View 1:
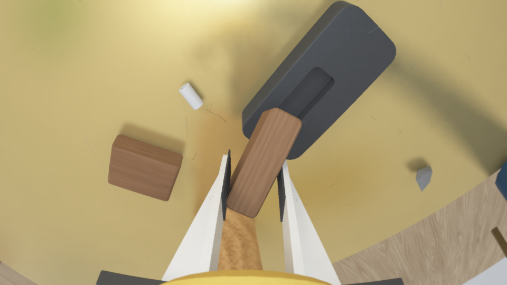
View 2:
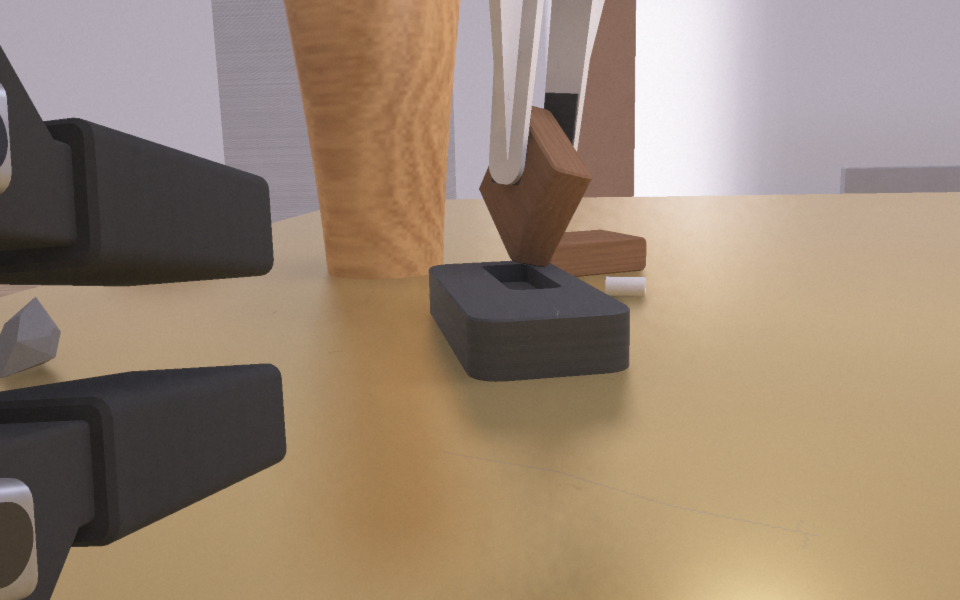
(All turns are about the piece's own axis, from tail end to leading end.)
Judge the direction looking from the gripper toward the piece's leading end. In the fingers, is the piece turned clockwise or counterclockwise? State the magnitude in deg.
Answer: 25° clockwise

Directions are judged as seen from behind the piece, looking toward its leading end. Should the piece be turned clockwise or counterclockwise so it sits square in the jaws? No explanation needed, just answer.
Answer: counterclockwise

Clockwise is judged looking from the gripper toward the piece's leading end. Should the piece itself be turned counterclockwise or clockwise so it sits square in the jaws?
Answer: counterclockwise

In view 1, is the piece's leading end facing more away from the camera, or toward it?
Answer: away
